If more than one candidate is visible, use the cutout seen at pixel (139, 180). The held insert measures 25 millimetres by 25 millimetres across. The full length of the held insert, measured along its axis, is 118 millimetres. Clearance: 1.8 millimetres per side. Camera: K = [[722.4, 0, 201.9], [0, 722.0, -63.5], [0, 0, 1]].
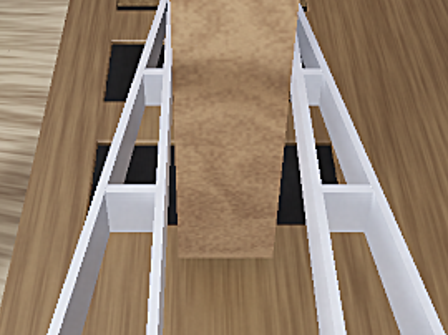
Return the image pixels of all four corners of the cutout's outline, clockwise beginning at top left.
(97, 141), (188, 141), (186, 223), (85, 223)

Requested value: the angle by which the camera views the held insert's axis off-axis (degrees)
33°

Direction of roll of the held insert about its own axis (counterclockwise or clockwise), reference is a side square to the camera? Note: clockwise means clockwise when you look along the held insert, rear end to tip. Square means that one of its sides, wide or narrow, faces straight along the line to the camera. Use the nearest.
Counterclockwise

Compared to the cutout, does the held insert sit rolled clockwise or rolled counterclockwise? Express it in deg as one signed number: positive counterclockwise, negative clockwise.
0

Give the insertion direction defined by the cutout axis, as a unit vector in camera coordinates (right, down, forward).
[0.00, 0.81, 0.59]

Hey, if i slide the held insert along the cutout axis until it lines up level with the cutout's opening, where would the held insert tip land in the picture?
(224, 222)

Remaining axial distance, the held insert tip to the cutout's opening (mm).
3 mm

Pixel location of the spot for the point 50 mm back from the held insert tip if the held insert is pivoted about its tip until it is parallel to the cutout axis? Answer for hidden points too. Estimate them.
(228, 94)

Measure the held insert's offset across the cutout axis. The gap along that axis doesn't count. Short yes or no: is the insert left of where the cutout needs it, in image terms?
No

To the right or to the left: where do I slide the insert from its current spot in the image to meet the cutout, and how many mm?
To the left, 24 mm

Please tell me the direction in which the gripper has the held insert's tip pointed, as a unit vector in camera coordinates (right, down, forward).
[0.00, 0.81, 0.59]

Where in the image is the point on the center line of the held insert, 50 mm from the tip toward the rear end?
(228, 94)

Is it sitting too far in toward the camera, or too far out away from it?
Too far in toward the camera

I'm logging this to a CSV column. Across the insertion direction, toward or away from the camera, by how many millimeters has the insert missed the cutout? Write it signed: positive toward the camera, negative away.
15

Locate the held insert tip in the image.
(224, 215)
